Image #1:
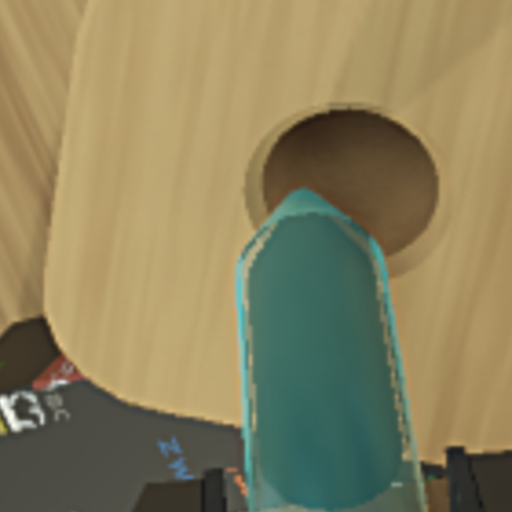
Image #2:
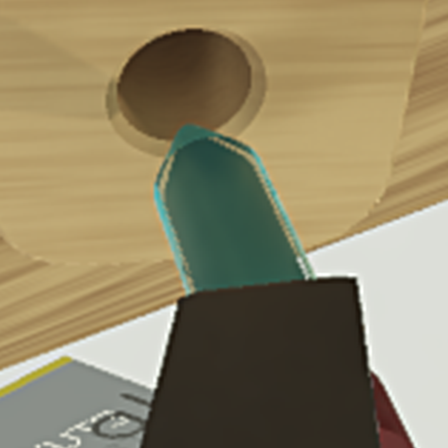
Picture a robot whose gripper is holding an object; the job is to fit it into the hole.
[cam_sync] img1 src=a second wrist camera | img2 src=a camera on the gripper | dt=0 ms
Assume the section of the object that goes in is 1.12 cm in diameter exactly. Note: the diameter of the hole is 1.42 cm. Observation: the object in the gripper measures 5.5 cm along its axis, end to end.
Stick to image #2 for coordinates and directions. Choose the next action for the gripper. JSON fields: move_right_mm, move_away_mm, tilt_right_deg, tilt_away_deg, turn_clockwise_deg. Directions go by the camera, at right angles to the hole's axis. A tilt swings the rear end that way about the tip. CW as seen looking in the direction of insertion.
{"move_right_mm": 1.2, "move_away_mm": -3.4, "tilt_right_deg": -2, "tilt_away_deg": 7, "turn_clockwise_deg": 0}
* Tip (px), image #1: [302, 204]
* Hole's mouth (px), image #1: [349, 195]
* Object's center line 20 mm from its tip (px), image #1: [319, 357]
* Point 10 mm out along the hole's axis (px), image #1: [342, 263]
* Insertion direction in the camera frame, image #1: [0.11, -0.41, 0.90]
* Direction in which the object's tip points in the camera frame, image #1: [-0.03, -0.43, 0.90]
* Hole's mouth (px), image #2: [187, 93]
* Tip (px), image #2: [189, 135]
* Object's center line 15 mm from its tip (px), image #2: [221, 213]
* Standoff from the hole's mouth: 2.5 mm
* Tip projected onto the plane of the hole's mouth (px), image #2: [184, 121]
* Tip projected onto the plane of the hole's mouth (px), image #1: [304, 187]
